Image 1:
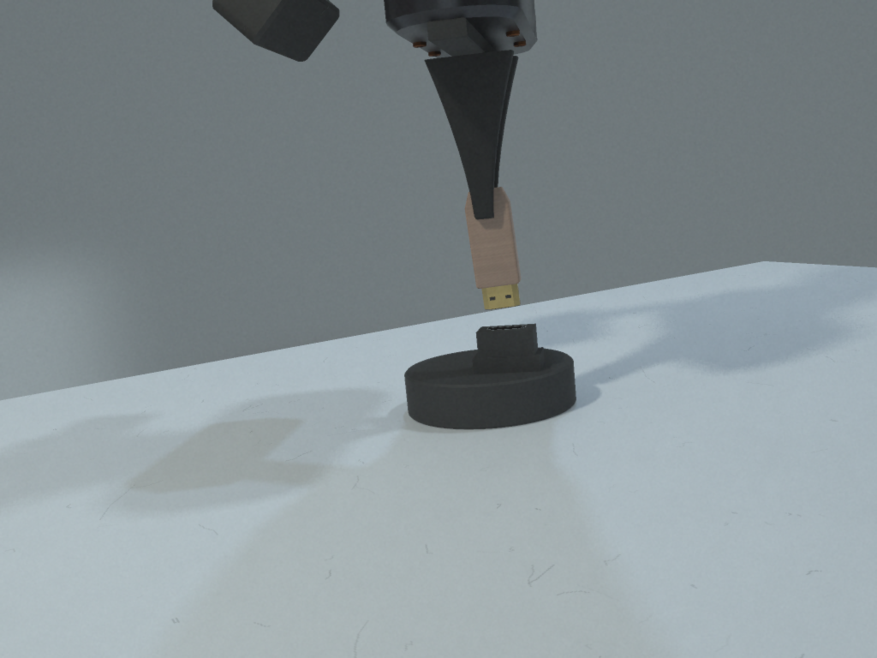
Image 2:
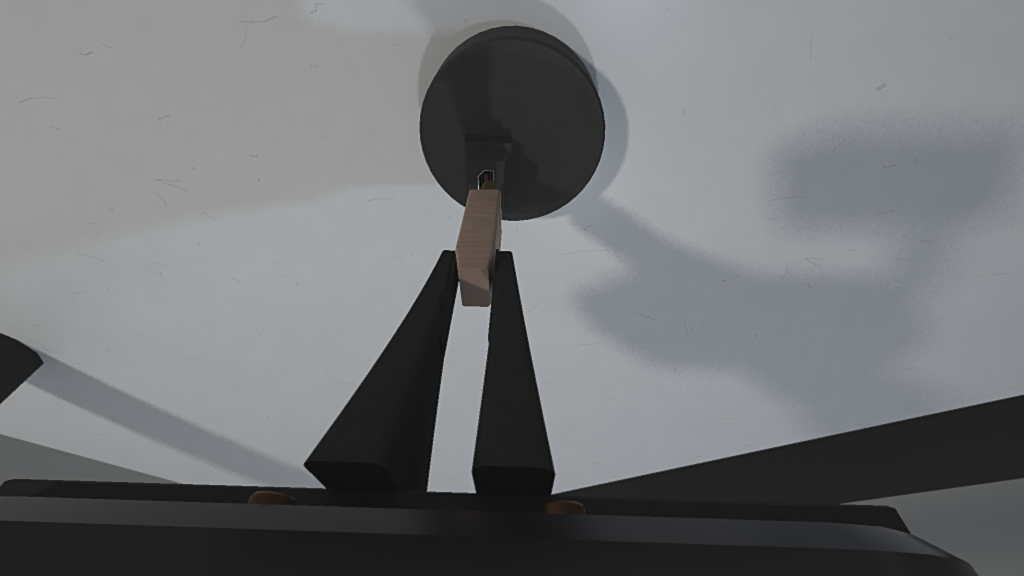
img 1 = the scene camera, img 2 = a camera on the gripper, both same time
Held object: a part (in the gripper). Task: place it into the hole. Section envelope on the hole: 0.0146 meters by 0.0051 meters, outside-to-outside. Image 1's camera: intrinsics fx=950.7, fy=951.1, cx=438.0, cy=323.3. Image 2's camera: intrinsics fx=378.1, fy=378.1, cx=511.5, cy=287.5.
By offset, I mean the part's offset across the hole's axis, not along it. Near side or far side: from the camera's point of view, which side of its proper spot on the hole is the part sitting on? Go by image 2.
Near side
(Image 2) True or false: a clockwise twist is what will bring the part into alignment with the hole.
True
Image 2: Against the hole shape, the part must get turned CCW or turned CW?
CW
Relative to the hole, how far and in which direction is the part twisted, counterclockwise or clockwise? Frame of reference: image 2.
It's twisted 3° counterclockwise.
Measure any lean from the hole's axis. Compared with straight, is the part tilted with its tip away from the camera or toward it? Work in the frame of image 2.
It's tilted with its tip away from the camera.
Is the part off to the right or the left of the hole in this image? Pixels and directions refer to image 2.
The right
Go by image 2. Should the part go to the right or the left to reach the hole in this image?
The left
